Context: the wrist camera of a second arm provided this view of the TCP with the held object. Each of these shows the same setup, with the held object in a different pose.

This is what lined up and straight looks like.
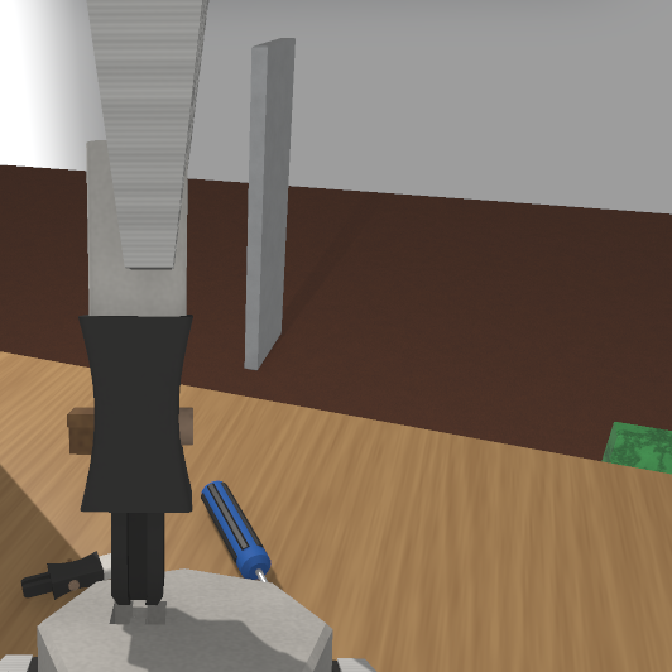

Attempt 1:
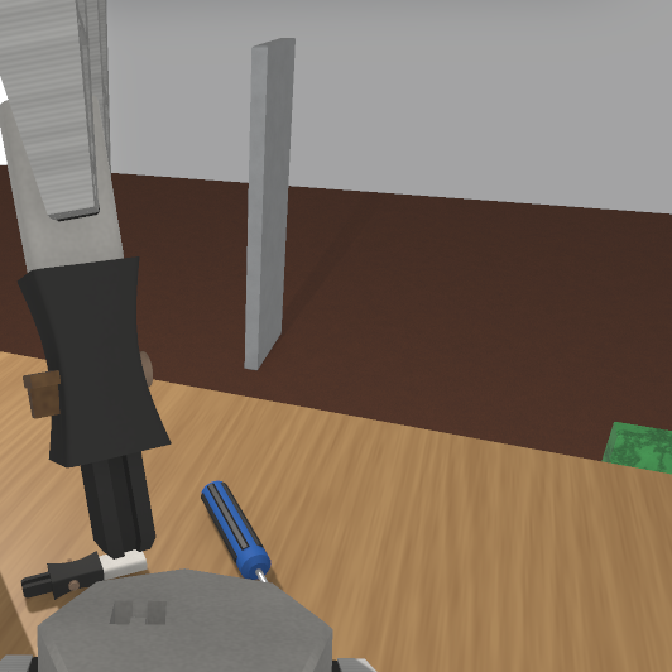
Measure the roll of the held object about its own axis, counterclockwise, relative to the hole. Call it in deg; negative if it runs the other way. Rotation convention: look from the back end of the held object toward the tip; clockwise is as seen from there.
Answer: +23

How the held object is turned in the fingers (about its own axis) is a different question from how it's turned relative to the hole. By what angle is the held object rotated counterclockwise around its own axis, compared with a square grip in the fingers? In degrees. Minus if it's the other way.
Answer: +23

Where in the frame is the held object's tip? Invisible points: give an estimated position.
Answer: [126, 549]

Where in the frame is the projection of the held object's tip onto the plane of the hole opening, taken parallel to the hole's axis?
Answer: [126, 612]

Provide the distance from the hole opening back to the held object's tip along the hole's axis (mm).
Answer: 9.6 mm

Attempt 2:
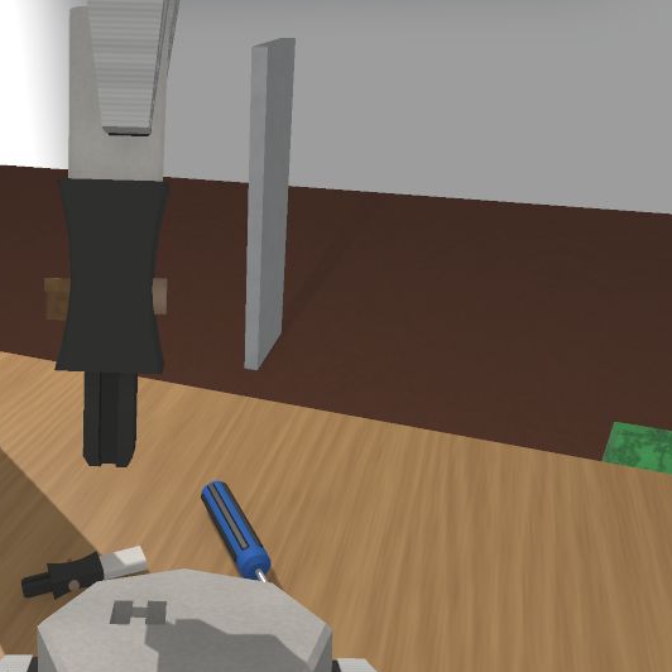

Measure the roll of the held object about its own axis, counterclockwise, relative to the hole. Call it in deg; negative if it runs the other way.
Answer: 0

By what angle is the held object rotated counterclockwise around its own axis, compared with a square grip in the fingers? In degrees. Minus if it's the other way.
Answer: 0

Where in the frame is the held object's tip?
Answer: [110, 461]

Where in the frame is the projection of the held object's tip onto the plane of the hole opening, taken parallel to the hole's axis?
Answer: [110, 595]

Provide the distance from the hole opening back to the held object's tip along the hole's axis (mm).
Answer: 21.3 mm

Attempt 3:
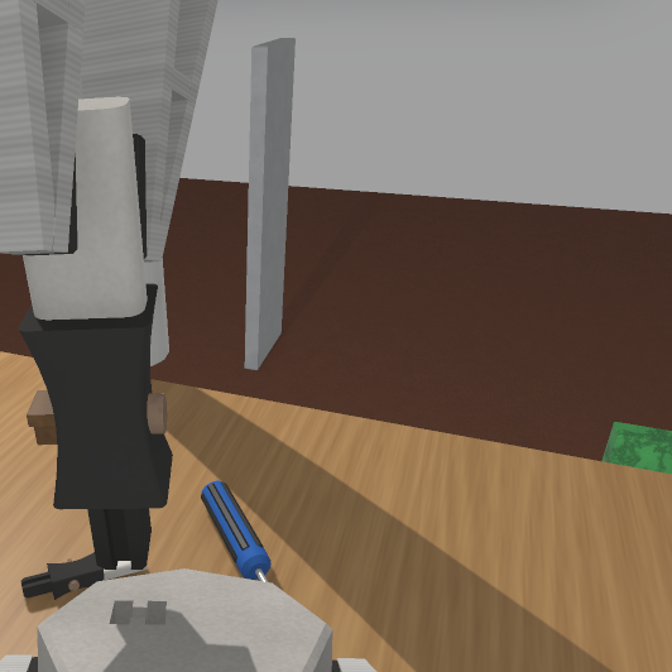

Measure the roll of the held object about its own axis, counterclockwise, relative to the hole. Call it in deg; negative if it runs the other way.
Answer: -4

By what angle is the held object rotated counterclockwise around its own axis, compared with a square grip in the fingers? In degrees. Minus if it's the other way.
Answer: +20

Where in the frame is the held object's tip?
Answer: [126, 555]

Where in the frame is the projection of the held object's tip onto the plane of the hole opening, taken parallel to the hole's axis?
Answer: [126, 603]

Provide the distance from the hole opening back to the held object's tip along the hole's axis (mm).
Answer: 7.5 mm

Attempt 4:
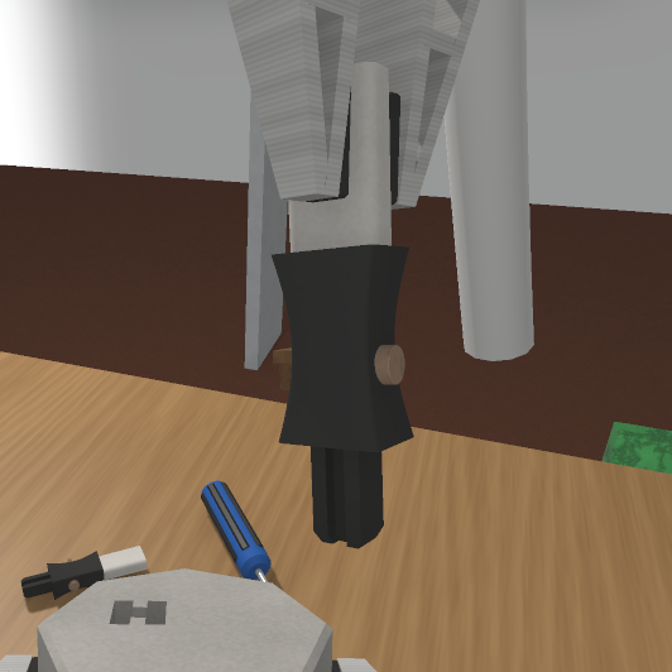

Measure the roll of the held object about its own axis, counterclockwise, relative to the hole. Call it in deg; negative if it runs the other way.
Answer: -39

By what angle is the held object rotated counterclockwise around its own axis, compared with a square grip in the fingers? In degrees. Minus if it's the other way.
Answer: +12

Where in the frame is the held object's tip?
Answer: [349, 539]

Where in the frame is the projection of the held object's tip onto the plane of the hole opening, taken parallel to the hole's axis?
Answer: [347, 616]

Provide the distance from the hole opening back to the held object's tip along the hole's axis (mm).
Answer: 11.5 mm

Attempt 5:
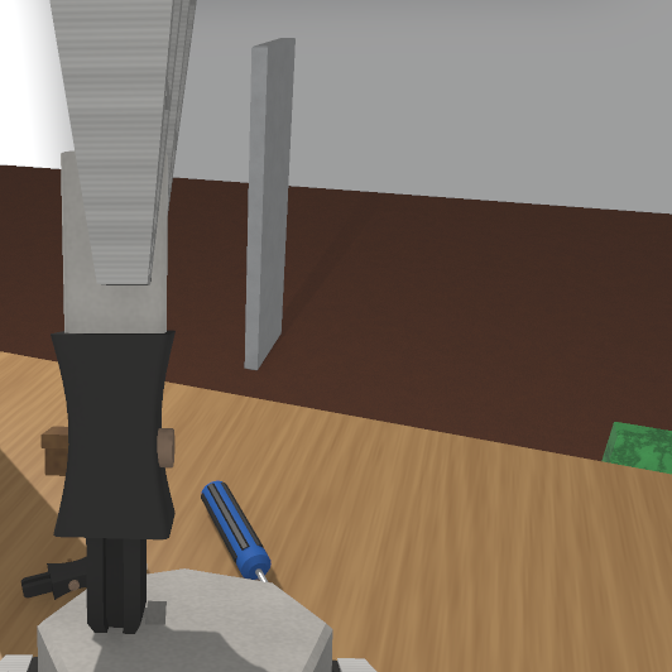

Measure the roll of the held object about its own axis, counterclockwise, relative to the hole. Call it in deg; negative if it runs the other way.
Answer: -3

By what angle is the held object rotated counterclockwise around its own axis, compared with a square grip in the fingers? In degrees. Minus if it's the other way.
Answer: -2

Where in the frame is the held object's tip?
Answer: [117, 624]

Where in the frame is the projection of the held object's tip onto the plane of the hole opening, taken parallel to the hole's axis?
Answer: [117, 625]

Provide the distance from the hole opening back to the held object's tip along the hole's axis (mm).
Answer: 0.1 mm

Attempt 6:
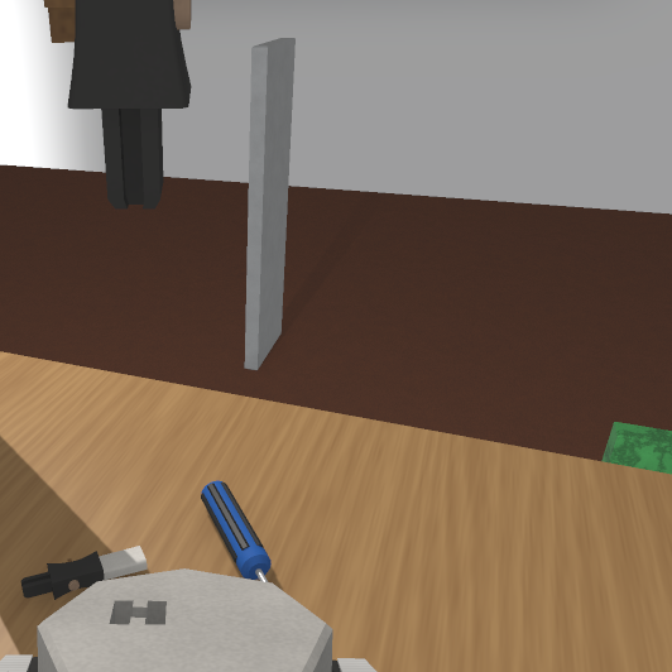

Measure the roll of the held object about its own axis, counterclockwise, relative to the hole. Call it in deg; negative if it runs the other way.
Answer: -2

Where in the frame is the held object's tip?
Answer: [136, 201]

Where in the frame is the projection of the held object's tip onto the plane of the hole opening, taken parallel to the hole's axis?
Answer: [138, 601]

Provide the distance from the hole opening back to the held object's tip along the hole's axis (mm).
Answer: 60.6 mm

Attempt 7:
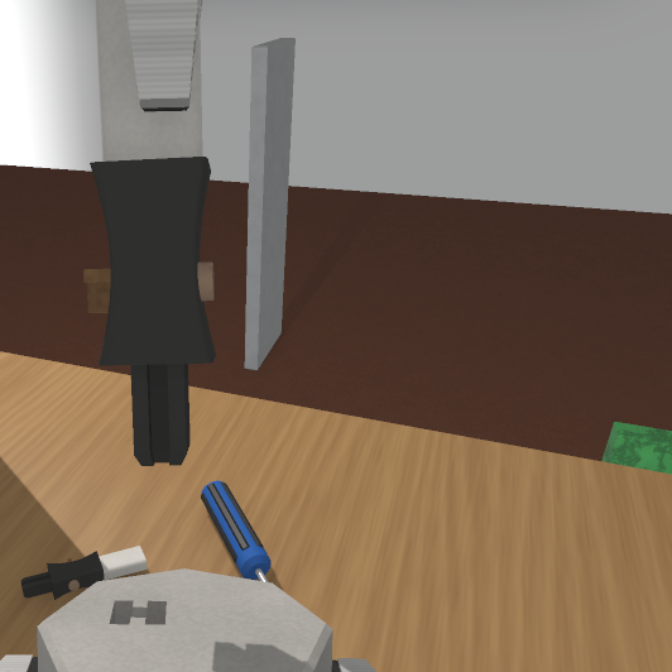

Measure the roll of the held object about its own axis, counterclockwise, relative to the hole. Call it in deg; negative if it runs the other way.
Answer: -5

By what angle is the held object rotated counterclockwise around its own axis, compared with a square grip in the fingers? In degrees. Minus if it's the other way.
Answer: -5

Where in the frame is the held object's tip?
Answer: [163, 460]

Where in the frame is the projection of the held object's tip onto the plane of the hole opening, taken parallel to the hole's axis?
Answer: [163, 612]

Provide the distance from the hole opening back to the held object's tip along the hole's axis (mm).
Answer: 23.0 mm
